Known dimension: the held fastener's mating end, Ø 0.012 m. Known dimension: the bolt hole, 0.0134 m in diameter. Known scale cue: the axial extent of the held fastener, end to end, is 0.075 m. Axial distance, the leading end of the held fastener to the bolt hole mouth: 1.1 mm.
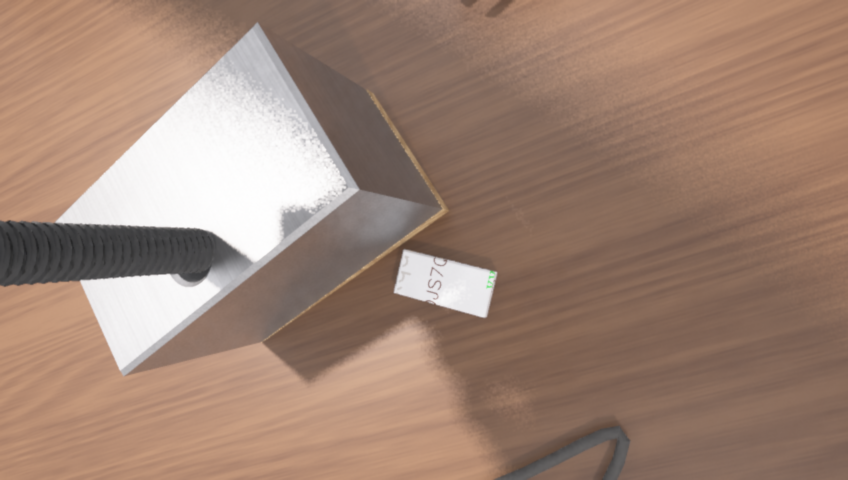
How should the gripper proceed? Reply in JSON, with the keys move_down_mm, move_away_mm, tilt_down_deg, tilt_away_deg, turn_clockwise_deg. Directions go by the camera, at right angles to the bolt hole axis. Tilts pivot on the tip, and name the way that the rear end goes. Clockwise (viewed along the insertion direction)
{"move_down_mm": 1.9, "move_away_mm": 4.3, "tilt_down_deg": -1, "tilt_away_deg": 1, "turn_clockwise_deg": 0}
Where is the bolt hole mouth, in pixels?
(188, 257)
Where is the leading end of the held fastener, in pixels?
(198, 250)
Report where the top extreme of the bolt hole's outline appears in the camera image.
(188, 232)
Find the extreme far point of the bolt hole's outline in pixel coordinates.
(169, 257)
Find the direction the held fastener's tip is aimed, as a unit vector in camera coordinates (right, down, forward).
[0.34, 0.01, 0.94]
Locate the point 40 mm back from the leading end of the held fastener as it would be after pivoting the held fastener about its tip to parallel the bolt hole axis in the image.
(38, 249)
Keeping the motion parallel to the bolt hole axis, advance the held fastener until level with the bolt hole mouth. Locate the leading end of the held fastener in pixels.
(201, 250)
